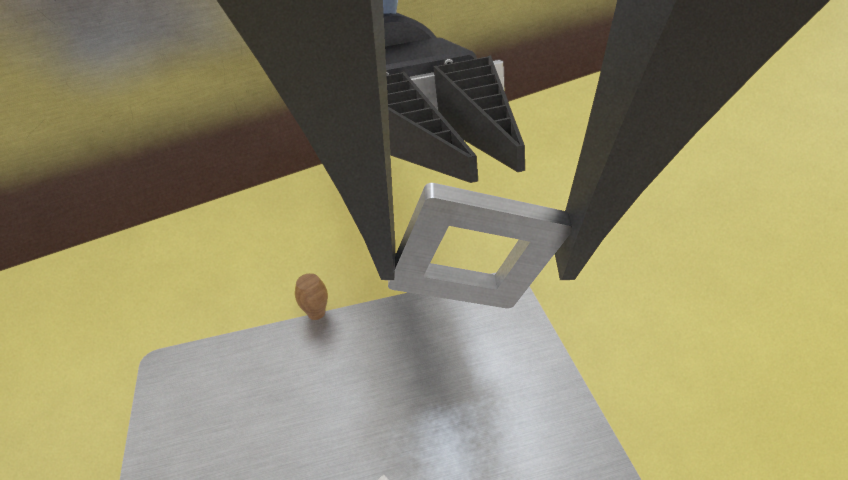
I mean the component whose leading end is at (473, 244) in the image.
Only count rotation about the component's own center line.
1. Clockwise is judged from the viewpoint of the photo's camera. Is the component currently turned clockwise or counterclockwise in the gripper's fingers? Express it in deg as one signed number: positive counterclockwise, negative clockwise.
-17
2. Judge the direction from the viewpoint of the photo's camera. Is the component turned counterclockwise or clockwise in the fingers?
clockwise
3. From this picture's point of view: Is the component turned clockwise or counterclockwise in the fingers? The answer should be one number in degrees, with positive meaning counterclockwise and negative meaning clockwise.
-17
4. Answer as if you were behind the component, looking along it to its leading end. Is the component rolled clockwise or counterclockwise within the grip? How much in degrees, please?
17° clockwise
